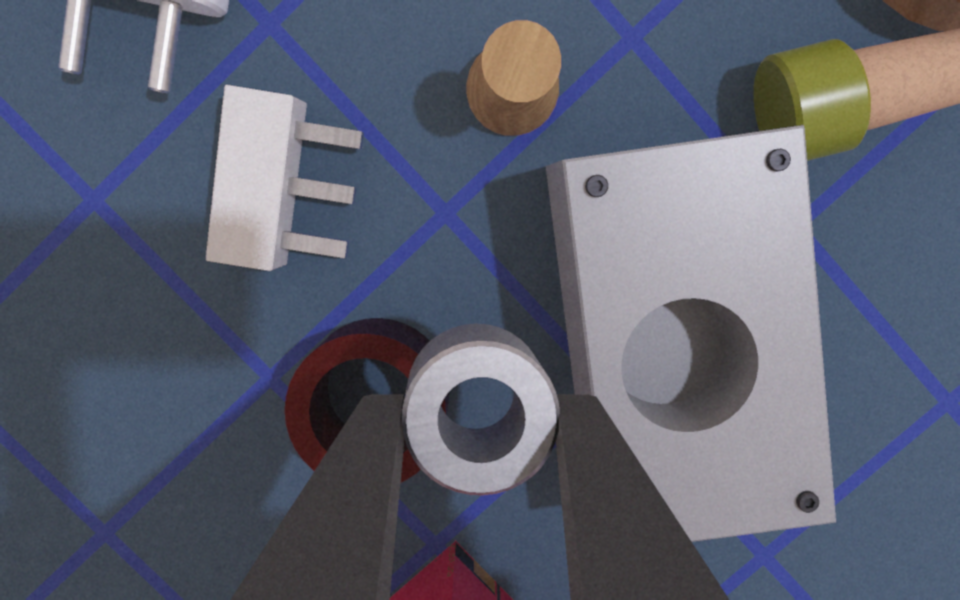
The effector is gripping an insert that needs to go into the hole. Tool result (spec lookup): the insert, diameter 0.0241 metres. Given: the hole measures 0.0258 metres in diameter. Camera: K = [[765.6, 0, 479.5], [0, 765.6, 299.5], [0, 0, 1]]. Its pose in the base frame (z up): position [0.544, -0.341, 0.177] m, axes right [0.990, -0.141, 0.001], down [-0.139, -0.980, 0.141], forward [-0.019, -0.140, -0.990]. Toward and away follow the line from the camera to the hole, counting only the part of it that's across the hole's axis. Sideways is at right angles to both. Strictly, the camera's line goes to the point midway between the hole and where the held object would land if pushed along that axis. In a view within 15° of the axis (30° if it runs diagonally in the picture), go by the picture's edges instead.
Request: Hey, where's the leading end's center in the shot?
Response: [475, 391]
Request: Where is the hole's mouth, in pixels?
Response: [689, 365]
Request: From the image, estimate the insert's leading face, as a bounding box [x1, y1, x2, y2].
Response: [407, 323, 543, 457]
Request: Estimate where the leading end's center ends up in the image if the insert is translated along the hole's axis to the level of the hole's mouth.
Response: [476, 377]
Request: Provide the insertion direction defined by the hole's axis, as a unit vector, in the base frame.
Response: [0.00, 0.00, -1.00]
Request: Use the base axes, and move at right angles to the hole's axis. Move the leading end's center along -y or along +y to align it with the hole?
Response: -y
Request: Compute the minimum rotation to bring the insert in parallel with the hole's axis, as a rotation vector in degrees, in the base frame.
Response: [1, -3, 0]
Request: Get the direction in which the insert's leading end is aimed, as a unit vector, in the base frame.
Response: [-0.05, -0.02, -1.00]
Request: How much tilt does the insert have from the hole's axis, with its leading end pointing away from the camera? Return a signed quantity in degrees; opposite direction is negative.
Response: 0
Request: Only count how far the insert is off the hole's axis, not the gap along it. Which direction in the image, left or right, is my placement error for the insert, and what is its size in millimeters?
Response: Left, 35.9 mm
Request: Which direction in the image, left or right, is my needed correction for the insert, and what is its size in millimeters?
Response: Right, 35.9 mm
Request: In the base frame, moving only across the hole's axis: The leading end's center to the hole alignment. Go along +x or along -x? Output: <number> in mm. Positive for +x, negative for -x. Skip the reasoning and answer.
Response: 40.1
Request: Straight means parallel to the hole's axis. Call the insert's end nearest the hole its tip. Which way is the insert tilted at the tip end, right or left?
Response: Left
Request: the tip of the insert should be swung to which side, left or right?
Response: right
